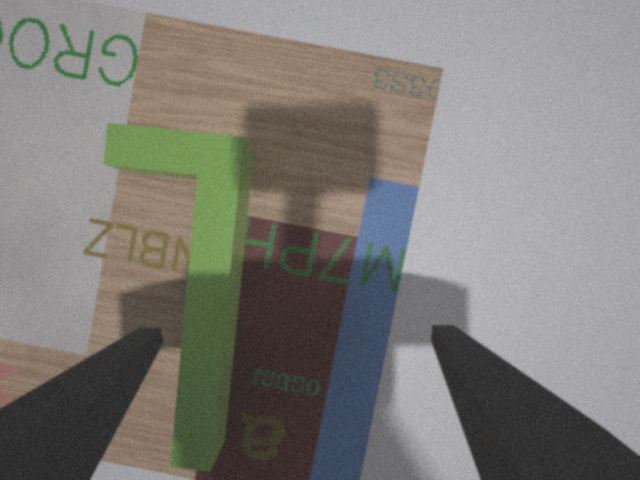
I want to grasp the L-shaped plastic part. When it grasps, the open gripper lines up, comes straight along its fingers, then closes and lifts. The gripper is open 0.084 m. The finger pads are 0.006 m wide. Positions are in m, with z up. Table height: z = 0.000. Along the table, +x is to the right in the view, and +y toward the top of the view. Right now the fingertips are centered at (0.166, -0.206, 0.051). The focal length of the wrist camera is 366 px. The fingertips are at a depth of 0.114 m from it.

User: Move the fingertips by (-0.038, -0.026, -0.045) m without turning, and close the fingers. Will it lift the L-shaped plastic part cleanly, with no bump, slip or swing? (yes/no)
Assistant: yes
